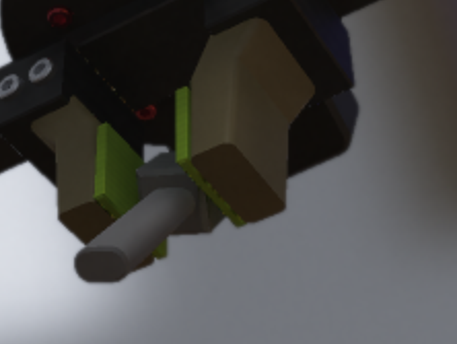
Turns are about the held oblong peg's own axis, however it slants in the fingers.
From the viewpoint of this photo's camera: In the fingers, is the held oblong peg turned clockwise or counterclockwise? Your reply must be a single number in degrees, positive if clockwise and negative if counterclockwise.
19
